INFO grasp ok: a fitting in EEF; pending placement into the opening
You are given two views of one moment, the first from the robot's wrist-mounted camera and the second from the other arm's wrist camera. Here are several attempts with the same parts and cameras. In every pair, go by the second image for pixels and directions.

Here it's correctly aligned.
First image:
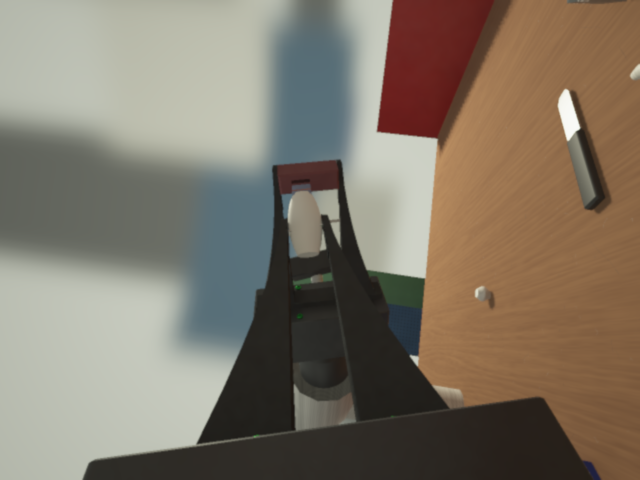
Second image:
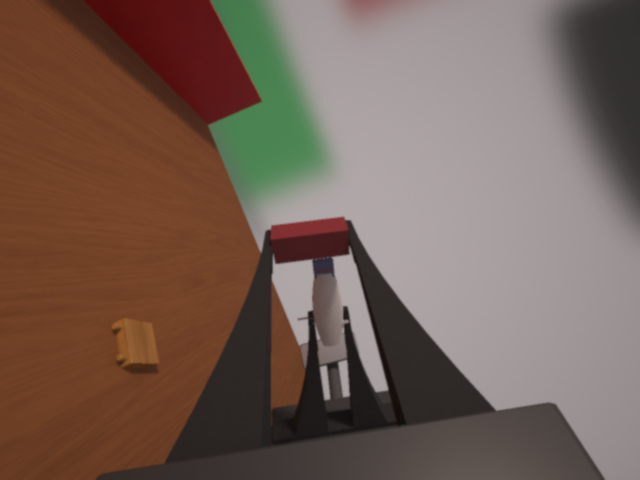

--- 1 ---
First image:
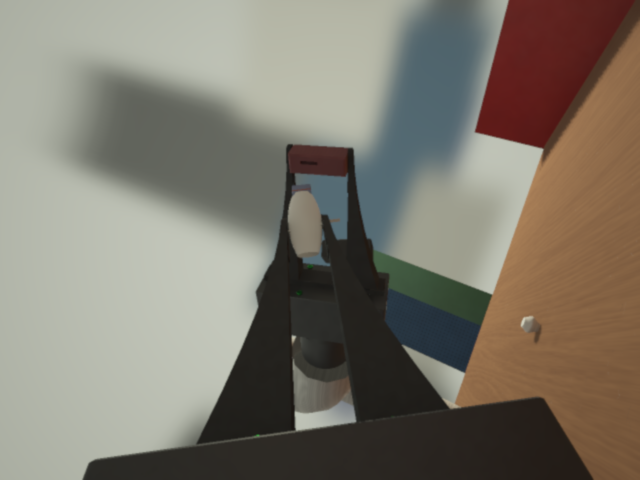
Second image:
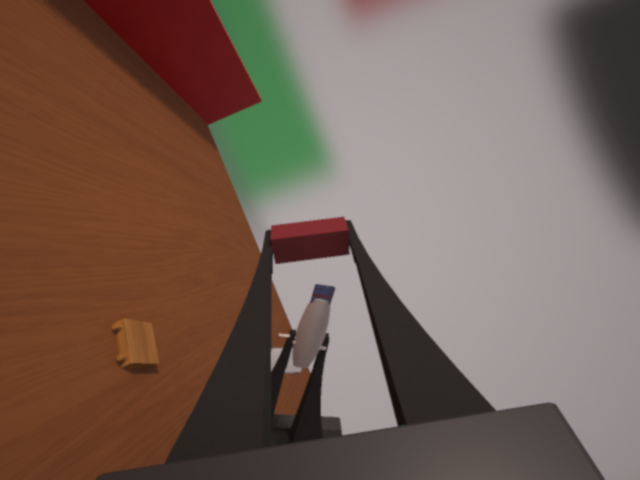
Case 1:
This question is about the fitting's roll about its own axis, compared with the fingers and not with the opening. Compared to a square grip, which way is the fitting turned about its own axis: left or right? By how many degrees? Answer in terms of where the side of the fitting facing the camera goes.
1.0 deg left

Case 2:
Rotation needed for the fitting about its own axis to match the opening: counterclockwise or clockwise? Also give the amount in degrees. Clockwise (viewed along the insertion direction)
1.6 deg clockwise

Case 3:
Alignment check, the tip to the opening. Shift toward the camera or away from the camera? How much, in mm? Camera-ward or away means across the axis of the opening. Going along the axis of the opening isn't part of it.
5.5 mm away
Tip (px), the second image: (325, 286)
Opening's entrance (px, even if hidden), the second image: (321, 249)
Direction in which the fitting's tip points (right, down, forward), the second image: [0.24, -0.84, -0.49]
